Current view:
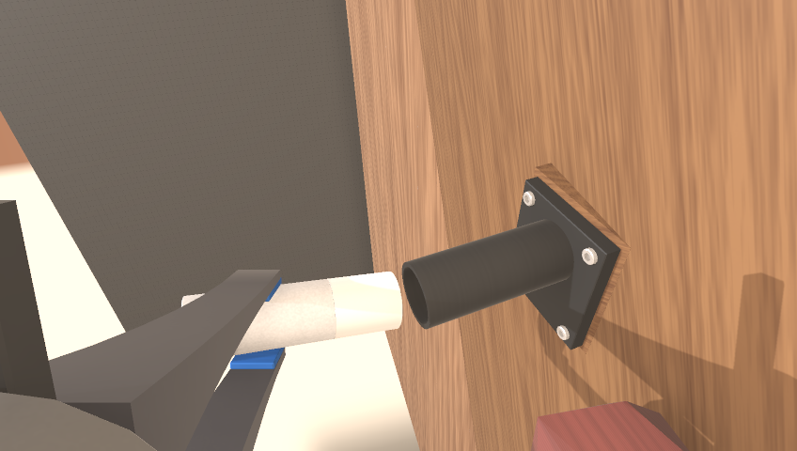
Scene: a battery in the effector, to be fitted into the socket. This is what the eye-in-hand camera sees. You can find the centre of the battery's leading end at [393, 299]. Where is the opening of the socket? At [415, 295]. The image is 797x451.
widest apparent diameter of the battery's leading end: 58 px
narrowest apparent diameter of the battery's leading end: 17 px
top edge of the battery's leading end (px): [389, 271]
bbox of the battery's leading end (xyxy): [384, 271, 403, 328]
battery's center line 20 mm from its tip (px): [340, 307]
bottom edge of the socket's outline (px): [424, 324]
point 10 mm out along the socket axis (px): [389, 304]
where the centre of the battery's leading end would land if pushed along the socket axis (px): [411, 293]
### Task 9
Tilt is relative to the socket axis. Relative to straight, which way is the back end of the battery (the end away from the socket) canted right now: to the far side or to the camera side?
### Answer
Camera side
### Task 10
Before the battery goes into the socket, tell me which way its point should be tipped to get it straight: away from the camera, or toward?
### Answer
Toward
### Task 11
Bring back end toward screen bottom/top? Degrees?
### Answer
Toward screen bottom, 10°
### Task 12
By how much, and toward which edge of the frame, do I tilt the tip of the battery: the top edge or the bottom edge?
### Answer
10° toward the top edge
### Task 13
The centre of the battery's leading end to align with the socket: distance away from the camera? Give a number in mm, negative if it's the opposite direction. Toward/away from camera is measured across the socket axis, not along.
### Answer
-4
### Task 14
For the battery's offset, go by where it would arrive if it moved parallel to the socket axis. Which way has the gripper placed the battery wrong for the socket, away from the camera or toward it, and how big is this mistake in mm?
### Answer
Away from the camera, 4 mm.
